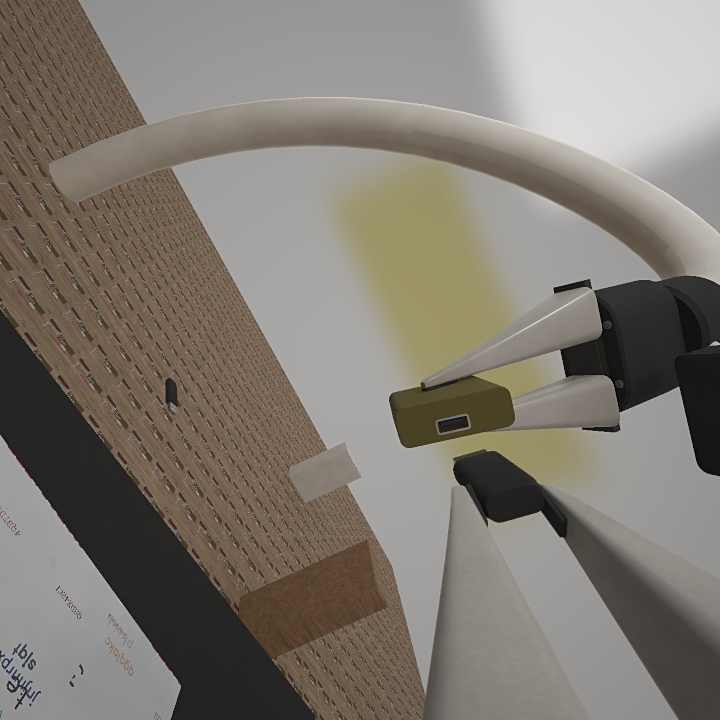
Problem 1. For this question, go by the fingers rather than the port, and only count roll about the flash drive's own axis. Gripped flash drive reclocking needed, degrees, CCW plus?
-15°
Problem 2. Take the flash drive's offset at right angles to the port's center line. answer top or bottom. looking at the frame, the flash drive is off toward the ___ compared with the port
bottom
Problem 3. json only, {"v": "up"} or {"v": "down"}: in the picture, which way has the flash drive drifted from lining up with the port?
{"v": "down"}
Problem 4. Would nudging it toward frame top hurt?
No
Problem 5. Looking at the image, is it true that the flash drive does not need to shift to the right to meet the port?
Yes
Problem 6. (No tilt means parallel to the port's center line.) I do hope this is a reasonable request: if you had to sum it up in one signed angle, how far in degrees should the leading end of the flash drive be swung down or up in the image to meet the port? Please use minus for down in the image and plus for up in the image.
+3°
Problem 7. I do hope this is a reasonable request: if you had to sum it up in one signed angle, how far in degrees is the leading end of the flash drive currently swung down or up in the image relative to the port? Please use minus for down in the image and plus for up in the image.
-3°
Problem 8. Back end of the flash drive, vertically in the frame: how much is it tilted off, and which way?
3°, up
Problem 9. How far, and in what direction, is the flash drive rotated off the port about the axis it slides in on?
3 degrees counterclockwise
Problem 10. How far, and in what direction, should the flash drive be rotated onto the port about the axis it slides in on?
3 degrees clockwise
